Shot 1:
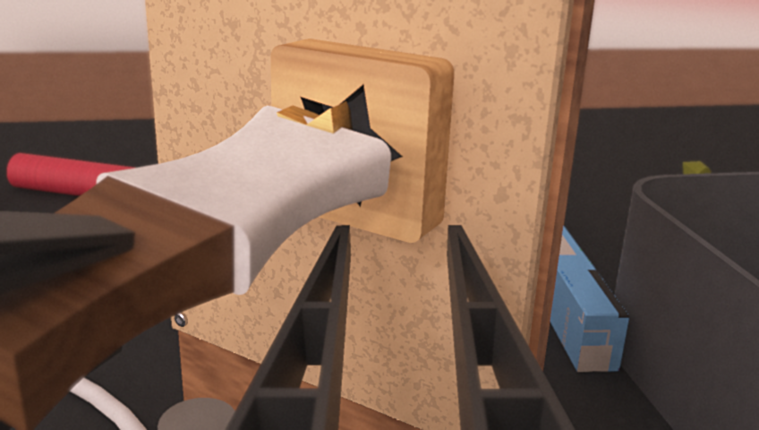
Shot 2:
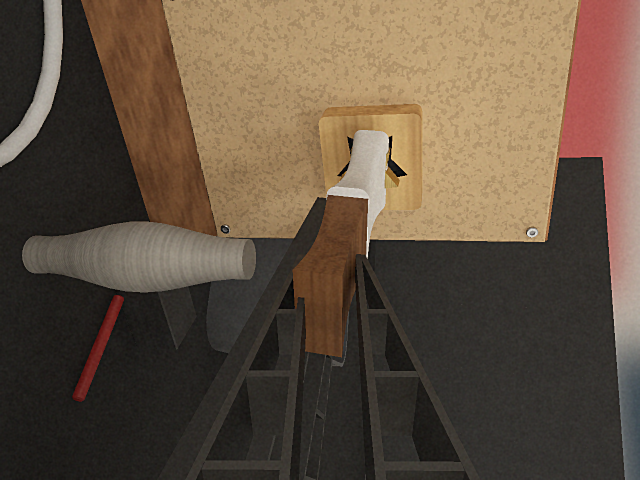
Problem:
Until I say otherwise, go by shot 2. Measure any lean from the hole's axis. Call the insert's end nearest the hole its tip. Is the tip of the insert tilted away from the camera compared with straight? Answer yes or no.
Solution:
no
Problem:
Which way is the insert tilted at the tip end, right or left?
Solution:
Right
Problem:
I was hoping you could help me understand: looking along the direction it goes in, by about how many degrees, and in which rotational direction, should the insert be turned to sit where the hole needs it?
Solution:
5° counterclockwise
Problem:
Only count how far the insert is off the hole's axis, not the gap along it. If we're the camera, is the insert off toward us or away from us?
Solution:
toward us
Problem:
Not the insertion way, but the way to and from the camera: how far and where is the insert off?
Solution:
1 mm too close to the camera
